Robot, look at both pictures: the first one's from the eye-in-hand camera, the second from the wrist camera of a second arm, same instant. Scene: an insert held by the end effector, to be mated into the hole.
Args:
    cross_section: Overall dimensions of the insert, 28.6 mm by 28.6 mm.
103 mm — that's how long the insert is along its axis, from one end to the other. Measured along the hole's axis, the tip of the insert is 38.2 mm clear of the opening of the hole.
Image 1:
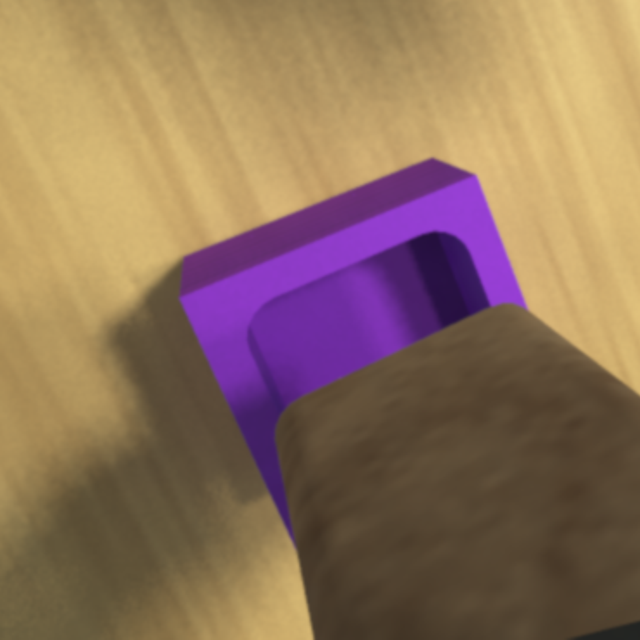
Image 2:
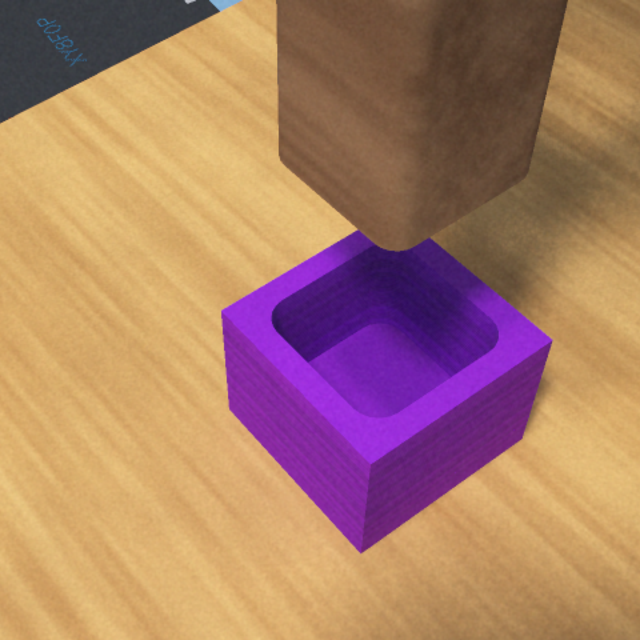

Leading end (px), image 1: (448, 466)
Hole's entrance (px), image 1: (392, 364)
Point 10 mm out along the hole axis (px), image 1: (405, 385)
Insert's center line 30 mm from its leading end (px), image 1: (532, 602)
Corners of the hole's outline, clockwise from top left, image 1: (233, 314), (457, 218), (531, 408), (324, 517)
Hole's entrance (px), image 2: (383, 325)
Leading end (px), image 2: (401, 160)
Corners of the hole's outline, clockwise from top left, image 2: (259, 314), (392, 234), (512, 336), (373, 429)
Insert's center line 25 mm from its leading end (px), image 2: (416, 17)
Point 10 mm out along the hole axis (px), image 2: (387, 288)
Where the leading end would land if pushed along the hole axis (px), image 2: (384, 322)
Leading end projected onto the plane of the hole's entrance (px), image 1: (389, 369)

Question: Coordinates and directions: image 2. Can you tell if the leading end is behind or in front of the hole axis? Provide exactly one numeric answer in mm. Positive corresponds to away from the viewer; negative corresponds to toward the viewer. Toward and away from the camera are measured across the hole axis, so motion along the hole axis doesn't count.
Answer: 0.7

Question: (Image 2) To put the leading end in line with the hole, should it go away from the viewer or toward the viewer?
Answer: Toward

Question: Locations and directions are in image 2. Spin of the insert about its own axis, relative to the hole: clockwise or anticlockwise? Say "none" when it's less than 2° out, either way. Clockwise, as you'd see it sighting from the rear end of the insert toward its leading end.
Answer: none

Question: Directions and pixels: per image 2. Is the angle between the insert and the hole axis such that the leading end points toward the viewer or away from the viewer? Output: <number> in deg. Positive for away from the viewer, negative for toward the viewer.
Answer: 0
